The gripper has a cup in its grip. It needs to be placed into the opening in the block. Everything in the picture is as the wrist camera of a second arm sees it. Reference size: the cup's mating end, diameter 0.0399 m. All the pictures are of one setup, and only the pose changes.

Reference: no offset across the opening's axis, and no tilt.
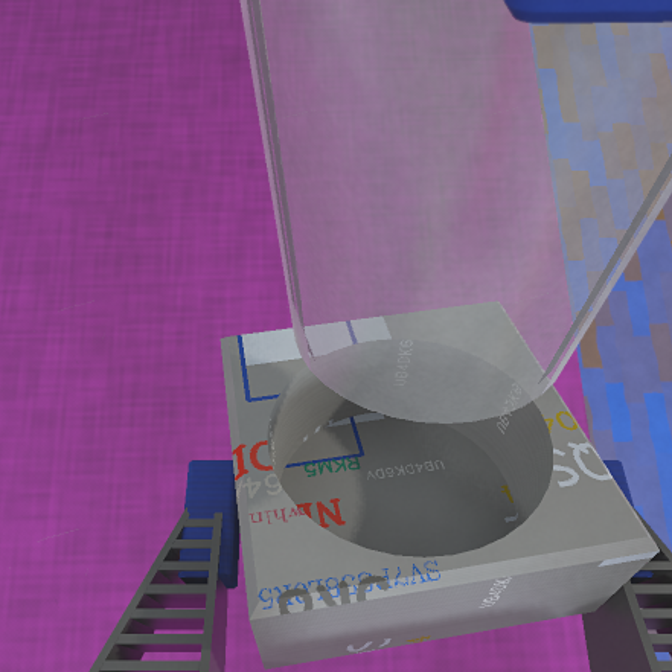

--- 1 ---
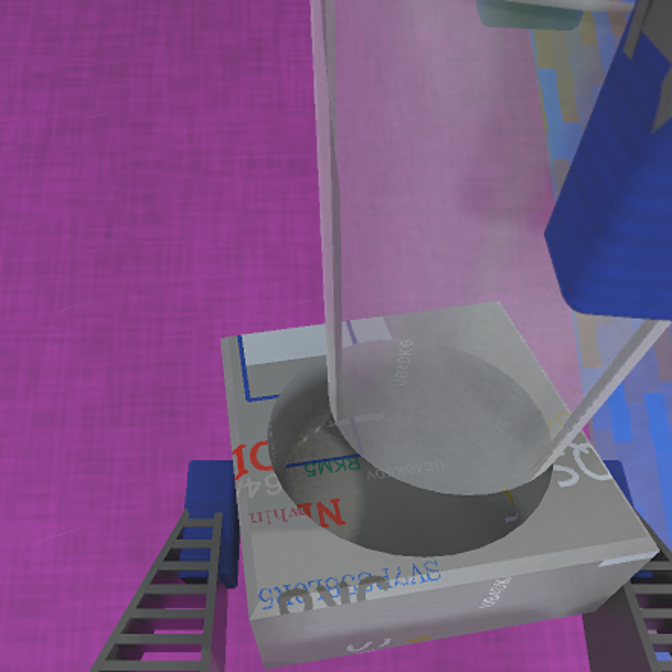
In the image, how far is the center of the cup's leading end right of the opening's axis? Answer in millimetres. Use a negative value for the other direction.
+5.4
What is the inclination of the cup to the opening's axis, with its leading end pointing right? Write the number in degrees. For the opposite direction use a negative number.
-2
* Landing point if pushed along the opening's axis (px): (436, 434)

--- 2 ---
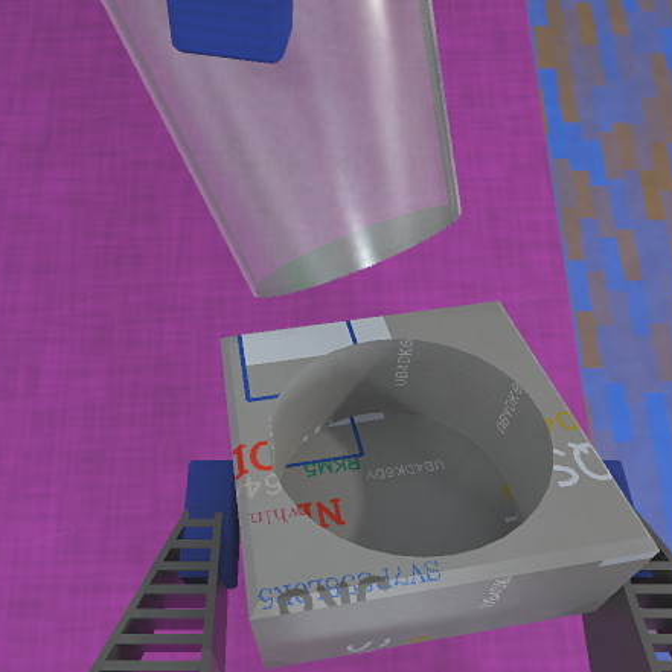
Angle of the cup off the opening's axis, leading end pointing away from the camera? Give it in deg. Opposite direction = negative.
-21
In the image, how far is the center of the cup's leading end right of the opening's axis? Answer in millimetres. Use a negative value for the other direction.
-13.5
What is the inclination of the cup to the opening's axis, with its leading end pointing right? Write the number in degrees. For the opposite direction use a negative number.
+23
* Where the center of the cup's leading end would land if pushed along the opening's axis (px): (347, 340)

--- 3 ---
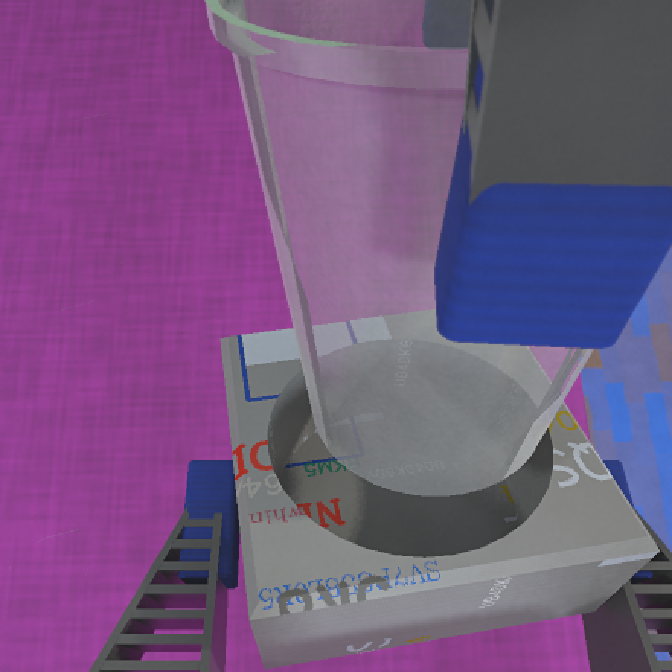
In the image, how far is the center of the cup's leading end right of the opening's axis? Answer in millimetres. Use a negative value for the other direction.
+2.2
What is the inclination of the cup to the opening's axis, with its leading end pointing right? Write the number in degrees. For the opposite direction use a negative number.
+3
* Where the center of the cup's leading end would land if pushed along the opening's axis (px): (419, 425)

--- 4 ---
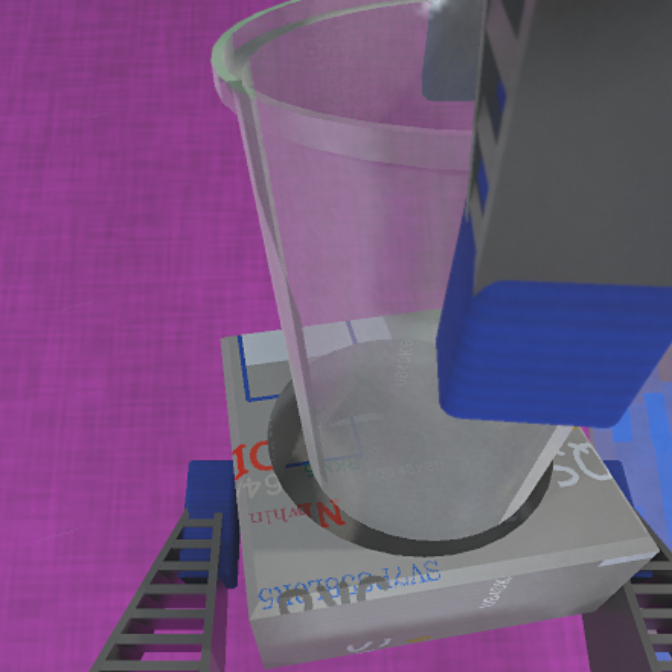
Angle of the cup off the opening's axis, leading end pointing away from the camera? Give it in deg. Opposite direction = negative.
-1
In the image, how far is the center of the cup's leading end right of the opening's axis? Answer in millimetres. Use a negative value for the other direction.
+2.7
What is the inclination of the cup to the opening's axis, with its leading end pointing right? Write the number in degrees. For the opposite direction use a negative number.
+2
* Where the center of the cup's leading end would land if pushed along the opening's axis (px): (418, 450)

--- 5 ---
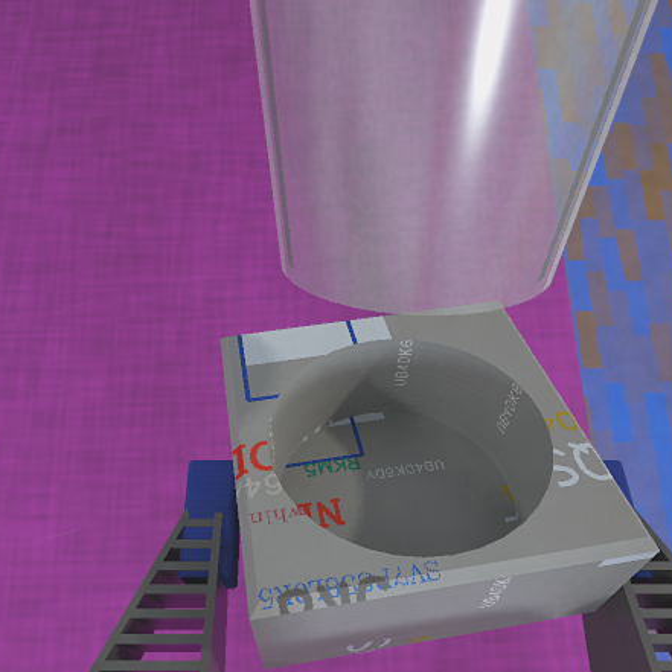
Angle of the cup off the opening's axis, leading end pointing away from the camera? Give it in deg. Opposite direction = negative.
-13
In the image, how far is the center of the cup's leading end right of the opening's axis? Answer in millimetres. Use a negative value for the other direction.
-3.6
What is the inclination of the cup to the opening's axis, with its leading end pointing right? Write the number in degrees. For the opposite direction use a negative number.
+2
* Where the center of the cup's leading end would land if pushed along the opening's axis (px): (392, 397)

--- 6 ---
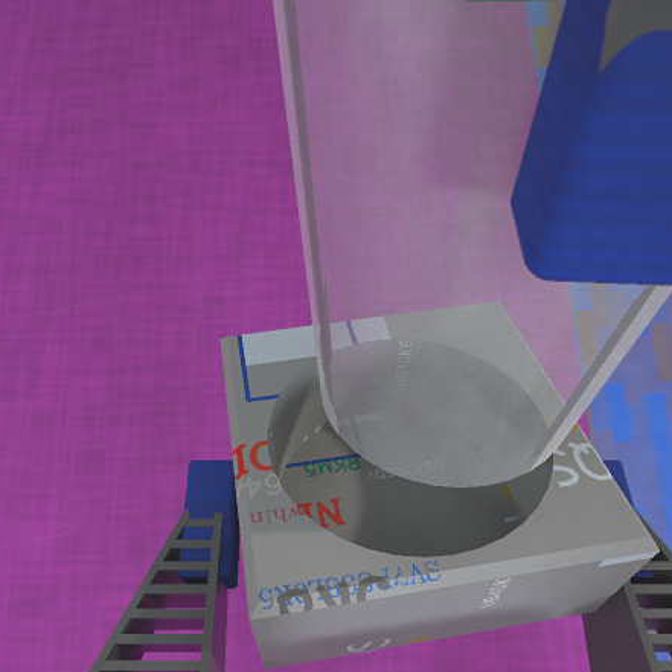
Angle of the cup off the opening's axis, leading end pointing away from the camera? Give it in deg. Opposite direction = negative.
0
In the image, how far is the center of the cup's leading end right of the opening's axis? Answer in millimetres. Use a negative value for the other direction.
+4.3
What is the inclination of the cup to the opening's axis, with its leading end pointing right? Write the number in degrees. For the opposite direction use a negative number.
0
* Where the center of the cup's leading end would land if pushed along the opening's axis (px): (429, 437)

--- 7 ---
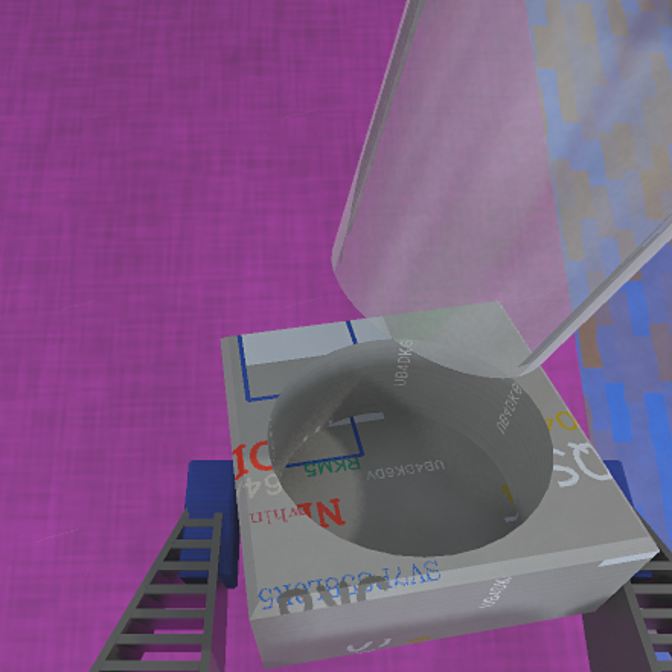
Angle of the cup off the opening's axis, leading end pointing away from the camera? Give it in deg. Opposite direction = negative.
-7
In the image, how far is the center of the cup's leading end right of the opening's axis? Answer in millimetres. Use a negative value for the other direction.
+1.4
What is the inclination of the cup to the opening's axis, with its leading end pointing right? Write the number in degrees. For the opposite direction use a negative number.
-19
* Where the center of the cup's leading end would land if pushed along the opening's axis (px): (423, 382)
